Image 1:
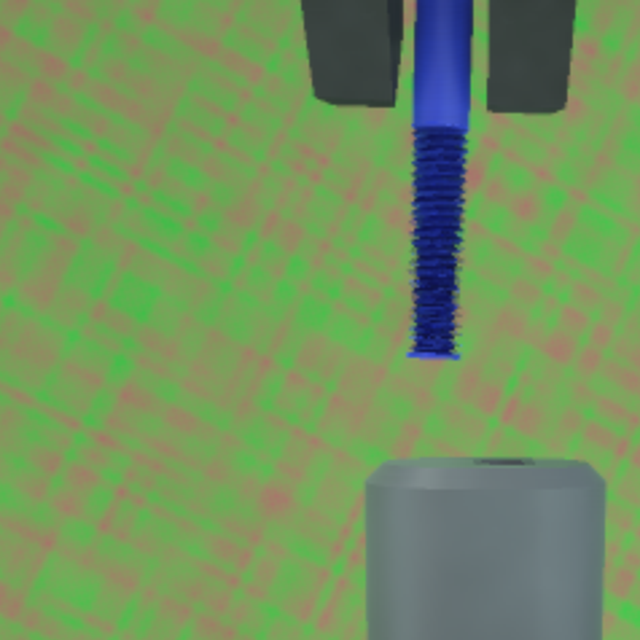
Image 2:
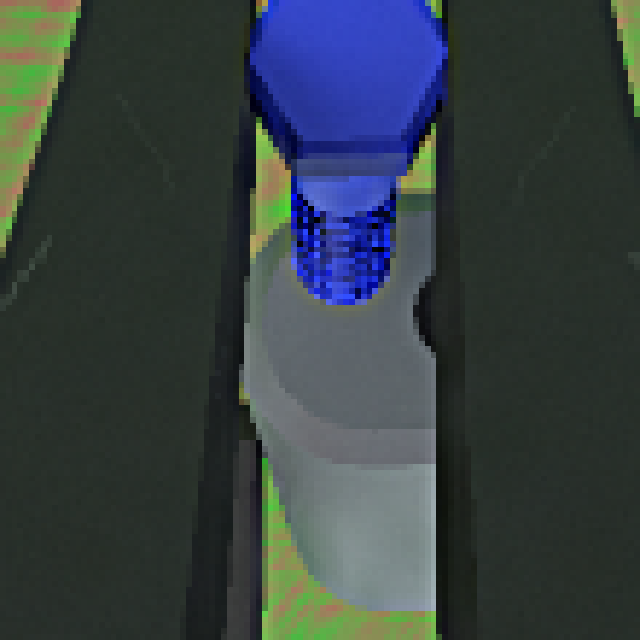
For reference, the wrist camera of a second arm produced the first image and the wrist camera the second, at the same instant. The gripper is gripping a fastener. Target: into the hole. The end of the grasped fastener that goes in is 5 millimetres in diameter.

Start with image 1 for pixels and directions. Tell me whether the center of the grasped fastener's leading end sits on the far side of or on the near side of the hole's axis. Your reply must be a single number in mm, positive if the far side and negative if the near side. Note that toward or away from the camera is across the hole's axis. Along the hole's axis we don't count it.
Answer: 1.0
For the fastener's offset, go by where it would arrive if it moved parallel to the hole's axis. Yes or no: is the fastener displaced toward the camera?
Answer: No
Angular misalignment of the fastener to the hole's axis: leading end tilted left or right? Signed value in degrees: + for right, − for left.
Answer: -2
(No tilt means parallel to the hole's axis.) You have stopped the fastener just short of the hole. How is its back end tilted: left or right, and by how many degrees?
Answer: Right, 2°
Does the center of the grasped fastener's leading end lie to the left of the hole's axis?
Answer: yes
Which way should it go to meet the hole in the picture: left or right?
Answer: Right
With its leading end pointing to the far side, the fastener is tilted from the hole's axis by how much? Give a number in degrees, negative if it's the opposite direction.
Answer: 0
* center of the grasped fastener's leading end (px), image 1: (433, 358)
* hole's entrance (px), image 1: (504, 462)
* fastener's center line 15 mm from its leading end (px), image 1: (439, 177)
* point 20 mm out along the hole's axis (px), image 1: (506, 225)
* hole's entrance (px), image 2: (466, 312)
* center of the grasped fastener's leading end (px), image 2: (342, 257)
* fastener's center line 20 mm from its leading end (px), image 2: (345, 157)
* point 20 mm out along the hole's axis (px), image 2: (470, 223)
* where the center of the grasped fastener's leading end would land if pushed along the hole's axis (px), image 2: (347, 295)
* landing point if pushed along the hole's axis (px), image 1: (433, 461)
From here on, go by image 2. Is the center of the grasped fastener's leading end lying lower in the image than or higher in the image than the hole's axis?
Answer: higher
